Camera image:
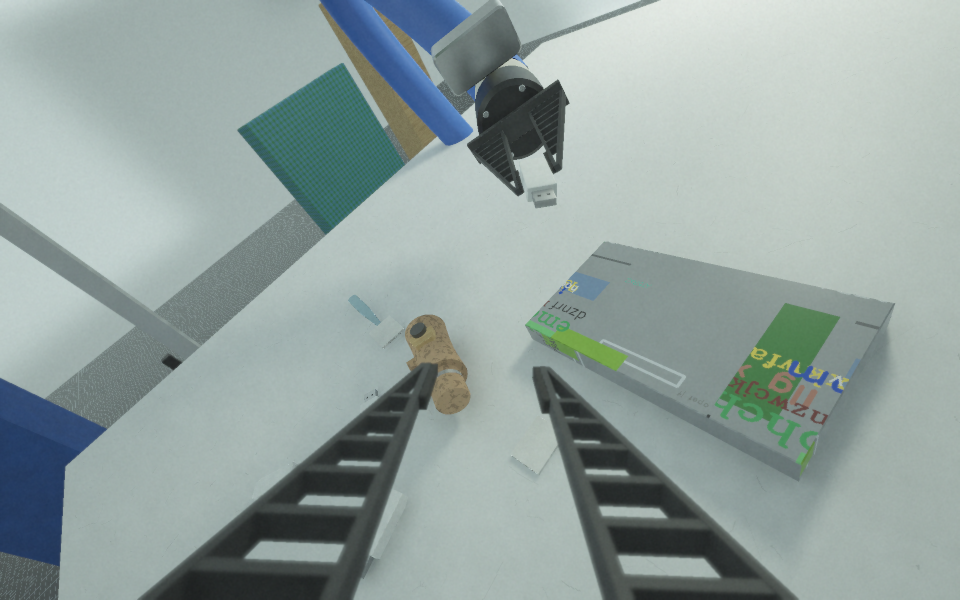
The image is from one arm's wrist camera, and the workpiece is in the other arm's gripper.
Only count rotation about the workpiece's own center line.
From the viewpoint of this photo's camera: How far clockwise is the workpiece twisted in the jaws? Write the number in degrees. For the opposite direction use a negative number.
25

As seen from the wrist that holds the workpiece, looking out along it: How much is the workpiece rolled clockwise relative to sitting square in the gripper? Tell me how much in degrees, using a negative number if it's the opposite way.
-25

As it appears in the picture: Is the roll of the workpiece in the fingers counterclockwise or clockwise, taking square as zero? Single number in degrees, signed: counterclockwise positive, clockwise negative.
-25

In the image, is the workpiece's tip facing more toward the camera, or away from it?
Toward

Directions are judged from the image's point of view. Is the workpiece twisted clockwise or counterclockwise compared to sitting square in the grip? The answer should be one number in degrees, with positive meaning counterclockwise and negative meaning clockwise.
-25
